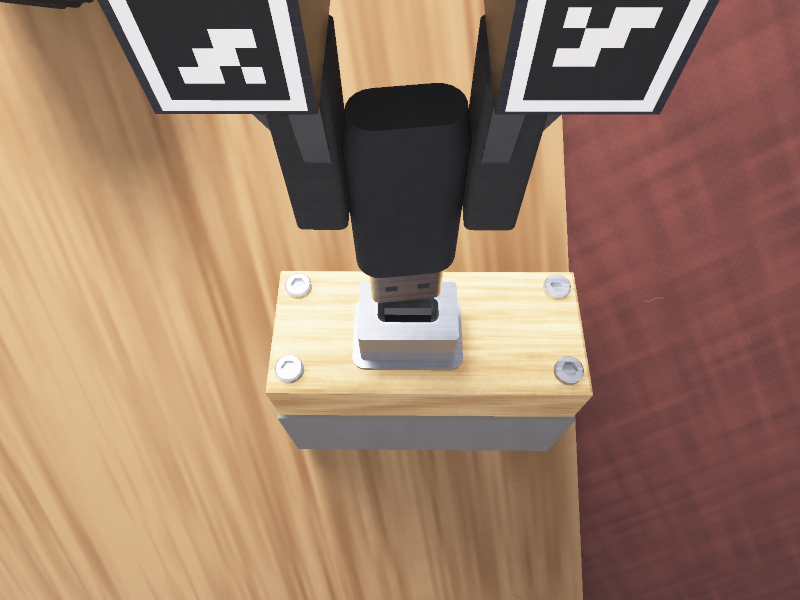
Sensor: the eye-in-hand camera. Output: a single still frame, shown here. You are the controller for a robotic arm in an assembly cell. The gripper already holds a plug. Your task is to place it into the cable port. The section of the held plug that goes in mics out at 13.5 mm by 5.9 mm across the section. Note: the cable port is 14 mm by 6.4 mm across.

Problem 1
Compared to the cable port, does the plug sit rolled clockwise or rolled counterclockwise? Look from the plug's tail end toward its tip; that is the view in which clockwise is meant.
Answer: Counterclockwise
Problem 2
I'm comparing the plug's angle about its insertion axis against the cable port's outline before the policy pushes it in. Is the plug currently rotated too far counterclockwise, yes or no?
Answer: Yes.
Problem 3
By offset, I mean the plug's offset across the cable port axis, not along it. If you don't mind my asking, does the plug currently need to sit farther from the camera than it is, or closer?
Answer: farther
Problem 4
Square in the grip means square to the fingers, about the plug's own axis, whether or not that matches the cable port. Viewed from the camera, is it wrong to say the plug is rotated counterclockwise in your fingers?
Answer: No
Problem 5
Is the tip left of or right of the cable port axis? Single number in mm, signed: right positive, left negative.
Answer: -0.5
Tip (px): (405, 287)
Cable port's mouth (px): (408, 309)
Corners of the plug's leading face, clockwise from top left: (369, 278), (437, 271), (442, 297), (372, 304)
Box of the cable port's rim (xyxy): [377, 297, 439, 322]
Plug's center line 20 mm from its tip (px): (405, 227)
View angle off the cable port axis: 27.3°
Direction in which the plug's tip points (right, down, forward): [0.01, 0.47, 0.88]
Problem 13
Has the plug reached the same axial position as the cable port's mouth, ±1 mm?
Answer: No
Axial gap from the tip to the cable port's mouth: 18.7 mm
